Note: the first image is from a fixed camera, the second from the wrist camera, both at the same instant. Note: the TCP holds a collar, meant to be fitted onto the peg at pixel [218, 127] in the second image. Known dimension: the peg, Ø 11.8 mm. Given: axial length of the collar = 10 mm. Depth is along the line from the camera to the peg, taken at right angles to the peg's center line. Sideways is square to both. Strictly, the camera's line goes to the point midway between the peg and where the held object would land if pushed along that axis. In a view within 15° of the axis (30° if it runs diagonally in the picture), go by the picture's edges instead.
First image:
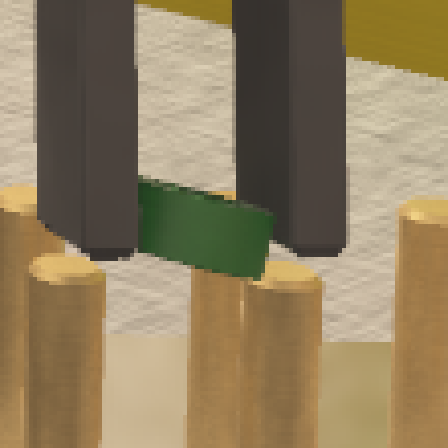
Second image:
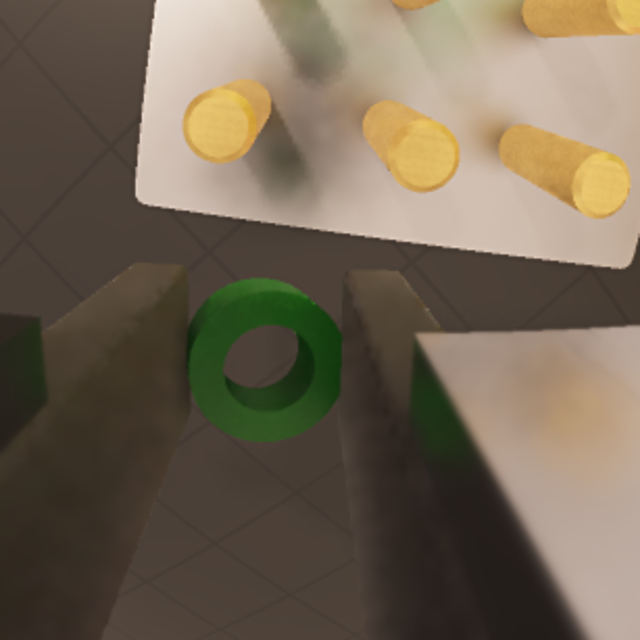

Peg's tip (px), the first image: (66, 264)
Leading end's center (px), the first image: (184, 259)
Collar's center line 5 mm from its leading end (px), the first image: (192, 225)
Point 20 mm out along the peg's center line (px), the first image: (70, 138)
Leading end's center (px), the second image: (257, 348)
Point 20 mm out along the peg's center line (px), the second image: (194, 146)
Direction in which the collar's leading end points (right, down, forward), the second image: [-0.26, -0.04, 0.96]
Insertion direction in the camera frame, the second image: [-0.02, -0.22, 0.97]
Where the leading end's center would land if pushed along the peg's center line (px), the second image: (262, 315)
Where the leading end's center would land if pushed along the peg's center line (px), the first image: (182, 339)
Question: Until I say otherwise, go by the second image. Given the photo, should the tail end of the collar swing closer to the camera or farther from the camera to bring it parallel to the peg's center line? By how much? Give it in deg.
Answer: Farther, 14.8°
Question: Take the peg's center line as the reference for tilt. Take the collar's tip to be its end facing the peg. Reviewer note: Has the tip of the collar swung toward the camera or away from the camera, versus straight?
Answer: The tip has swung 14.8° away from the camera.
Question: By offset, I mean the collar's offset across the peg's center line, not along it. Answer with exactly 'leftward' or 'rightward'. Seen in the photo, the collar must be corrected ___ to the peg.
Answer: leftward
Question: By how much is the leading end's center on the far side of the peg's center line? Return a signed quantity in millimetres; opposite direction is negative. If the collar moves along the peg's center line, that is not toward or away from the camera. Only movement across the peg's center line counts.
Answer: 26.9
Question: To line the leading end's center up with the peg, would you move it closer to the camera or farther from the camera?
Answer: Closer
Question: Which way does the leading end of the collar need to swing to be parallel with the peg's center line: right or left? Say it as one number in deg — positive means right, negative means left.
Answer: 9.5
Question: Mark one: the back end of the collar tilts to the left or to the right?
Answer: right
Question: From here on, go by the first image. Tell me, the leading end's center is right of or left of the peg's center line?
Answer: Right
